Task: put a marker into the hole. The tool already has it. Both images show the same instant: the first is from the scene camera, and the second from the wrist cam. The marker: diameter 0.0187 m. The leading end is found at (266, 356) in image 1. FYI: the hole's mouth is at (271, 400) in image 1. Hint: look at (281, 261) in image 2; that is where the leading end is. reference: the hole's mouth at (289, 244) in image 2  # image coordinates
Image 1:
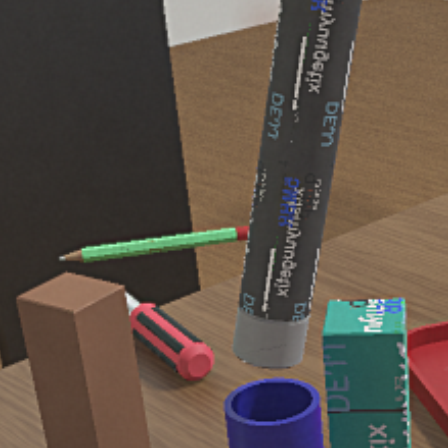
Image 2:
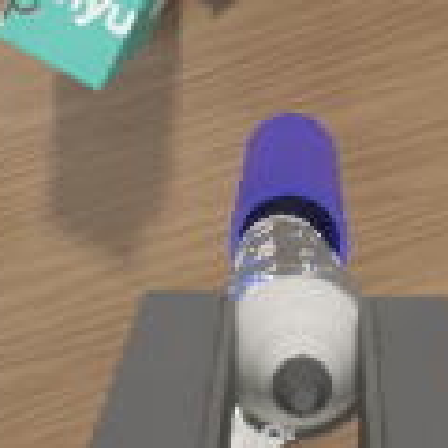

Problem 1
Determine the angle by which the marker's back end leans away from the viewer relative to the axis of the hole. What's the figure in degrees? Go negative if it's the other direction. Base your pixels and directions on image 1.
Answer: 3.0
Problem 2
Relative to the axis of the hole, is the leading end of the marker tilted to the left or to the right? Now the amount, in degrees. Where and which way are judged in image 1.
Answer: 13.2° left
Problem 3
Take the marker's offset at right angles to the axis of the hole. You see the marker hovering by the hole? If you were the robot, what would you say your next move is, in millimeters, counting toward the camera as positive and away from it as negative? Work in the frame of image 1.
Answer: +1 mm
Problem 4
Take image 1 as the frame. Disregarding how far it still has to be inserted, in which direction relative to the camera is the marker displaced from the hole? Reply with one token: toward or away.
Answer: away
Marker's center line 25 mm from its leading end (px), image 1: (280, 267)
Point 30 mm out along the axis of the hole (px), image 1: (261, 299)
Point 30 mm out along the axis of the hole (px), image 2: (288, 291)
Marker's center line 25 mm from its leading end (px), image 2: (283, 272)
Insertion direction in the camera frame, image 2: [0.00, -0.26, 0.97]
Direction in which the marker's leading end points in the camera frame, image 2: [-0.02, -0.03, 1.00]
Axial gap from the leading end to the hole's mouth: 13 mm
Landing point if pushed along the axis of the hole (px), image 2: (282, 242)
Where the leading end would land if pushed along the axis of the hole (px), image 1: (271, 398)
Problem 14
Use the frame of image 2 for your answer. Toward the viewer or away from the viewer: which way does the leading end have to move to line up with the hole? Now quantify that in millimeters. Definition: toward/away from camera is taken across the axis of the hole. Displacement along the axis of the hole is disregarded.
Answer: 0 mm
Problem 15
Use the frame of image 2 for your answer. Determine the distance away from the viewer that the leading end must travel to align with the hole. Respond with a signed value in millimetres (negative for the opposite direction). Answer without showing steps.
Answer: 0
